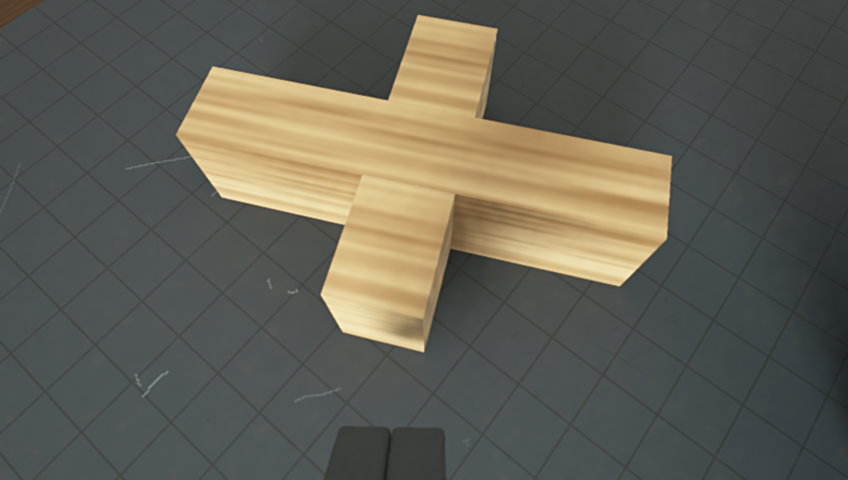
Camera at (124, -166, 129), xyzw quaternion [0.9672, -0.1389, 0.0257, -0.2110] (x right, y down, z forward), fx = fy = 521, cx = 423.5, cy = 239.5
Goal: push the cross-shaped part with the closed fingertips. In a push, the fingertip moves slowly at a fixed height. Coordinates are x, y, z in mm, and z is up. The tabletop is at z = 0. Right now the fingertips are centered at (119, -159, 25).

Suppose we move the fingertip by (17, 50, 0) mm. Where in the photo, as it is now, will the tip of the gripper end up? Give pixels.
(408, 196)

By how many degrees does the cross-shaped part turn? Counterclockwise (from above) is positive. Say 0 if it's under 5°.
0

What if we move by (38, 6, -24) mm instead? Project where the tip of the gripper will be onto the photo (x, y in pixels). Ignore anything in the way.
(542, 378)
